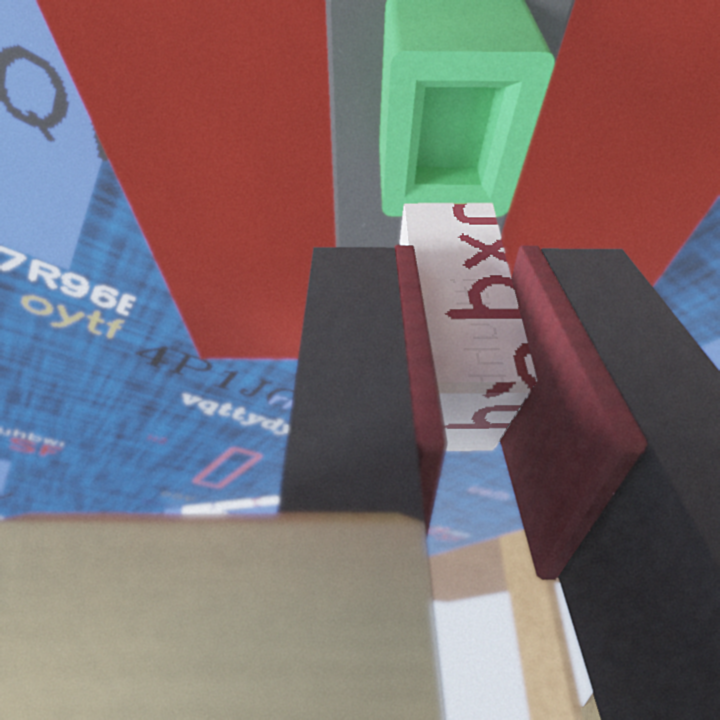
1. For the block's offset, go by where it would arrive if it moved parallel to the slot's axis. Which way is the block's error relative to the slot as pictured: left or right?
Left
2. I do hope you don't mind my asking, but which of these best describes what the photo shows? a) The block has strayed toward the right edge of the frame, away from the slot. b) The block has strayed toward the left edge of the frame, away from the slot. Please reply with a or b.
b
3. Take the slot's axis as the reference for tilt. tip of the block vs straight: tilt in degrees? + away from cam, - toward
-2°
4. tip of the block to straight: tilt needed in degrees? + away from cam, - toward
+2°
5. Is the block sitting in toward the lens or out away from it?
in
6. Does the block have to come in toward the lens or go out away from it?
out
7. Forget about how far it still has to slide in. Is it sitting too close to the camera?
Yes
